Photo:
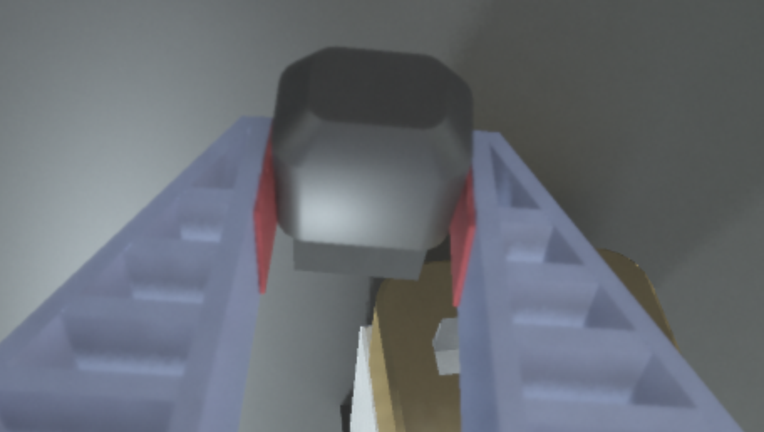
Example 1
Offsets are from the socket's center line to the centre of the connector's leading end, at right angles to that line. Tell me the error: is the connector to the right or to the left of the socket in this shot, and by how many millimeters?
To the left, 25.4 millimeters
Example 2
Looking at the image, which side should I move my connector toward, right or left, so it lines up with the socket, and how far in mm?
Right, 25.4 mm
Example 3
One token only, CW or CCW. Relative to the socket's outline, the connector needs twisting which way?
CCW
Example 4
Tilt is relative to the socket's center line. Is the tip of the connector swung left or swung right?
It's swung left.
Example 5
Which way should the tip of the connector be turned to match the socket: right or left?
Right
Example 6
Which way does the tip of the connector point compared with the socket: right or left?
Left
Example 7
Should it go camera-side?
No.
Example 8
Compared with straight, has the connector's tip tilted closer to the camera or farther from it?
Farther from the camera.
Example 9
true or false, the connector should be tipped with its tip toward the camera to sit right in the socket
true
